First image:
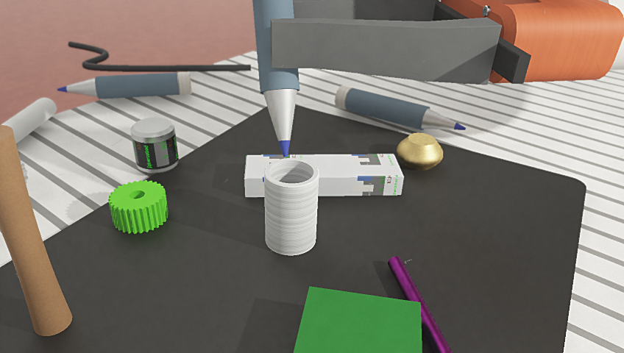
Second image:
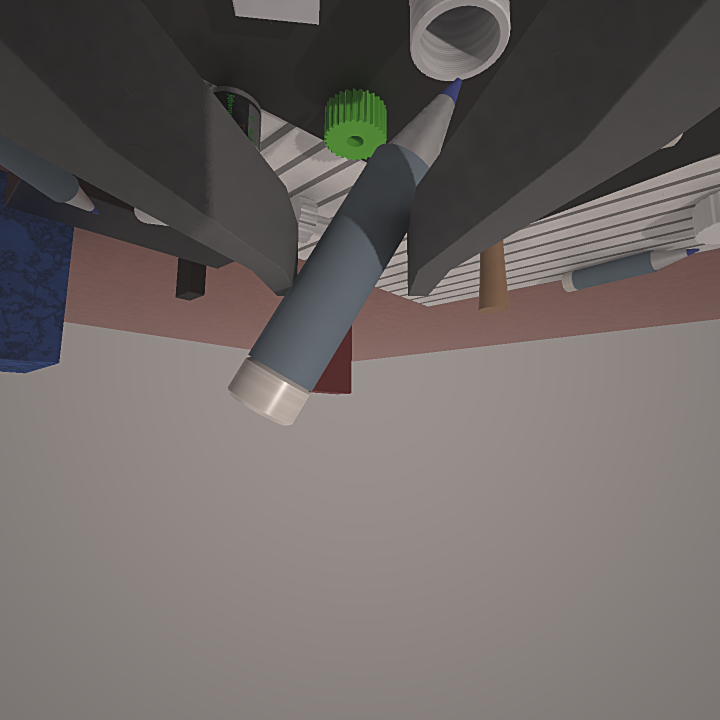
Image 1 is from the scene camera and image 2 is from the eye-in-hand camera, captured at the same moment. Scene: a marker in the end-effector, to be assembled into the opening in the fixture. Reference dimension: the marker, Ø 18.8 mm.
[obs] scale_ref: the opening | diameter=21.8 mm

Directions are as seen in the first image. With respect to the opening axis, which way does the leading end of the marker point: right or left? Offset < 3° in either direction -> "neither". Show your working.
Leading end at (285, 156)
50 mm back along its center line: (276, 50)
If it were straight, that would be at (286, 53)
The difference has a component of 10.4 px left
At about 2.25 px/mm, that's 10.4 / 2.25 = 4.6 mm
Its tail end leans asin(4.6 / 50) = 5° that way, so its leading end points right
Answer: Right
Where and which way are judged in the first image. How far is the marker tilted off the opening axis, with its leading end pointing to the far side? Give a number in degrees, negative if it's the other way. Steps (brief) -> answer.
If it were straight, the marker would be seen about 60° from end-on
It's seen about 90° from end-on
Its tail end leans 90 - 60 = 30° to the far side, so its leading end points to the near side
Answer: -30
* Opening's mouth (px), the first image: (291, 171)
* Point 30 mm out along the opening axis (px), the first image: (292, 114)
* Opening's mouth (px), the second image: (459, 43)
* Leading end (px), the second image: (458, 80)
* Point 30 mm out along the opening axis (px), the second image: (461, 143)
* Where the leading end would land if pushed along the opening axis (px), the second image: (458, 53)
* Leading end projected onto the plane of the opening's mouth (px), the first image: (285, 172)
